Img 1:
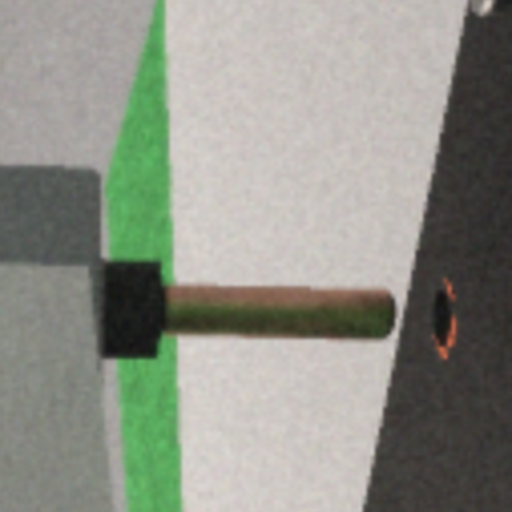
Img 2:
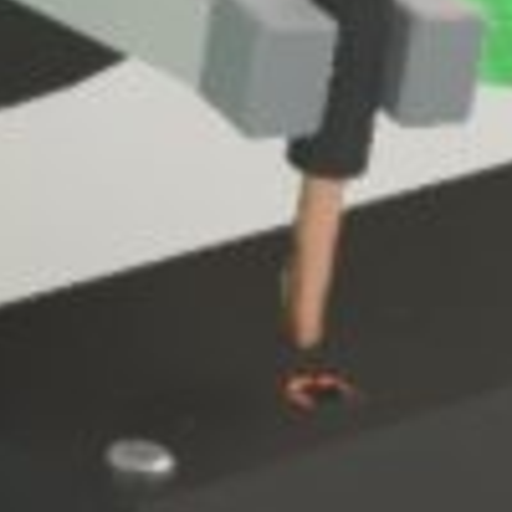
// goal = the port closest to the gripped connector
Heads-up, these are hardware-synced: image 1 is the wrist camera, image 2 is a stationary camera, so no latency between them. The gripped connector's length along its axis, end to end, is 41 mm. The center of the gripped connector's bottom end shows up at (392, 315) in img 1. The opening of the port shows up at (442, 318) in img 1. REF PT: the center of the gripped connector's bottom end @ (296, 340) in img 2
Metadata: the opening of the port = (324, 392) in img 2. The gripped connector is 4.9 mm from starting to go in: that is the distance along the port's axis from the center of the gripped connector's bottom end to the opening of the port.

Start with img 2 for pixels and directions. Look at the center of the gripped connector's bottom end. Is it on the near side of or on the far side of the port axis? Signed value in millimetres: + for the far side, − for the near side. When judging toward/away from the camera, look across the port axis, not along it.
-0.3
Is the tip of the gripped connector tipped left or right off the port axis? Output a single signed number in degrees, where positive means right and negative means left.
-3
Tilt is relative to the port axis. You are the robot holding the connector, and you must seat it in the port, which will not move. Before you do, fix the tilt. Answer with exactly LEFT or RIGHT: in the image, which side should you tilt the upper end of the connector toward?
LEFT
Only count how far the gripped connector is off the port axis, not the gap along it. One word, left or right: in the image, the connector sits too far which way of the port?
left
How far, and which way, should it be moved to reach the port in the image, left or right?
3.1 mm right
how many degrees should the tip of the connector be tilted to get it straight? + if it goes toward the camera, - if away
+4°
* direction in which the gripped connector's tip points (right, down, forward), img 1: [1.00, 0.03, -0.04]
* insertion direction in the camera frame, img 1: [1.00, -0.05, 0.01]
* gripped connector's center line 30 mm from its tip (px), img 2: (346, 41)
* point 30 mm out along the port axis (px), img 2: (359, 84)
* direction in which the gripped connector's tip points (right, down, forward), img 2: [-0.16, 0.92, 0.36]
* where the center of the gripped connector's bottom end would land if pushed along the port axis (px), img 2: (290, 390)
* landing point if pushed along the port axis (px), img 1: (454, 312)
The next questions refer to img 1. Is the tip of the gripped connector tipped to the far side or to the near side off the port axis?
near side
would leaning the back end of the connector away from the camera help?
no
